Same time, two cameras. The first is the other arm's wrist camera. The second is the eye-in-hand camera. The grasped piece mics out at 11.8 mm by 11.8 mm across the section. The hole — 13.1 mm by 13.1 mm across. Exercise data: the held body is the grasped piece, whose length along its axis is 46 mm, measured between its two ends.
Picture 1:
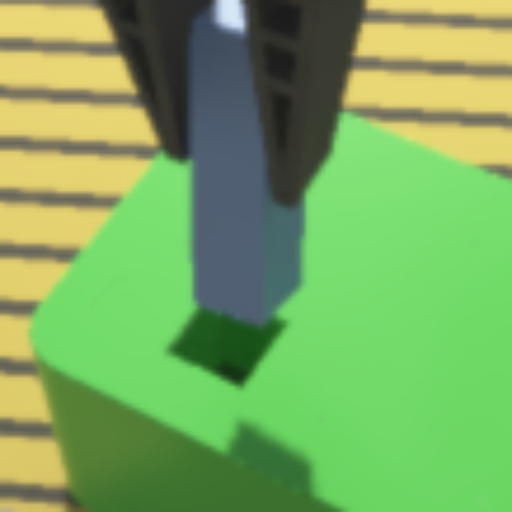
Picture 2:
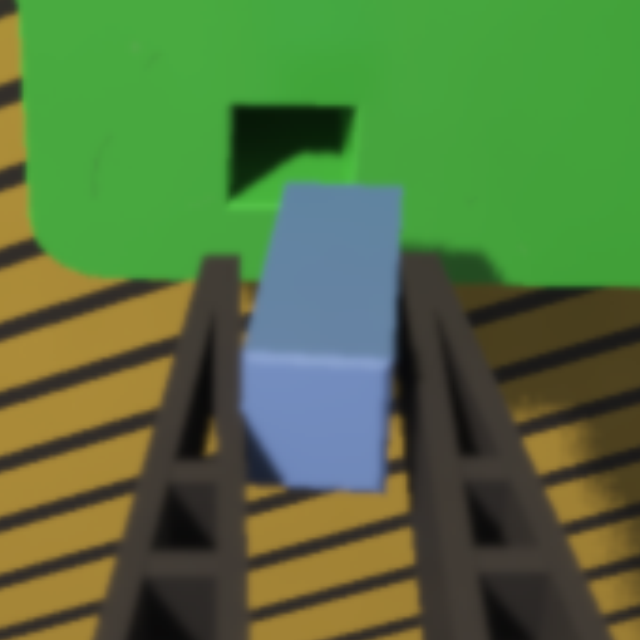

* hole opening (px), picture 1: (227, 337)
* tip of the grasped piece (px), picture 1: (247, 297)
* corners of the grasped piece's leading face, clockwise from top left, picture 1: (197, 304), (234, 269), (297, 290), (261, 326)
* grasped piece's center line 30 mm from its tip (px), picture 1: (249, 117)
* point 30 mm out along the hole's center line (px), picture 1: (211, 217)
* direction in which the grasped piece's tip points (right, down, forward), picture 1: [-0.05, 0.88, 0.48]
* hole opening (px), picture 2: (292, 158)
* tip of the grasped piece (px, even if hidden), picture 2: (342, 237)
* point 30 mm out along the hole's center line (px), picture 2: (303, 344)
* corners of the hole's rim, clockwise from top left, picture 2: (233, 107), (357, 109), (348, 207), (229, 205)
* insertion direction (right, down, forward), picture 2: [-0.01, -0.65, 0.76]
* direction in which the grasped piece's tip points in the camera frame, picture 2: [0.10, -0.36, 0.93]
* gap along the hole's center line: 13.7 mm
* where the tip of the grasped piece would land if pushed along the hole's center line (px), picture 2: (334, 158)
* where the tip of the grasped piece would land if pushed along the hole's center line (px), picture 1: (253, 349)
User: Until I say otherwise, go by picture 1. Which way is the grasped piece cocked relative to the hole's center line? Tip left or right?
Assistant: left
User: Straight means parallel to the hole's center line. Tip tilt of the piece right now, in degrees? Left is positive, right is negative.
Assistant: +6°
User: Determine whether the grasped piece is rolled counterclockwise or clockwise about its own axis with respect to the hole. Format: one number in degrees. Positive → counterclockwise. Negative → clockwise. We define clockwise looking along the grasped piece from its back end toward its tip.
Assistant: +2
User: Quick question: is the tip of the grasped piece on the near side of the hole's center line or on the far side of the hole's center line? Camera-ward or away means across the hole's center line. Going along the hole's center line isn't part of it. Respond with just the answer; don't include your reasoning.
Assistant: near side
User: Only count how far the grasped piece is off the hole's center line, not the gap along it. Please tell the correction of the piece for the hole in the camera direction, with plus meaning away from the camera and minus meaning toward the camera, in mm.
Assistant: +2.7 mm
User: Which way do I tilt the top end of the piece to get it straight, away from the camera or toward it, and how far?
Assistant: Toward the camera, 20 degrees
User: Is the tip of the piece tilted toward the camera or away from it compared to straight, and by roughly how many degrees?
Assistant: Toward the camera, 20°
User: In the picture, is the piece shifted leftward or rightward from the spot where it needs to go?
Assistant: It's shifted rightward.
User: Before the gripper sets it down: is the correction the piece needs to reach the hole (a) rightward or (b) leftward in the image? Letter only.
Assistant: b
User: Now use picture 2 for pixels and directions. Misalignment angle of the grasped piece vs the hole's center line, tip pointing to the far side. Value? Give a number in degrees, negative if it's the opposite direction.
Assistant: +20
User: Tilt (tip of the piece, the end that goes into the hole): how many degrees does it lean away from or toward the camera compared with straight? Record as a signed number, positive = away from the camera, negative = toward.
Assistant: 20°
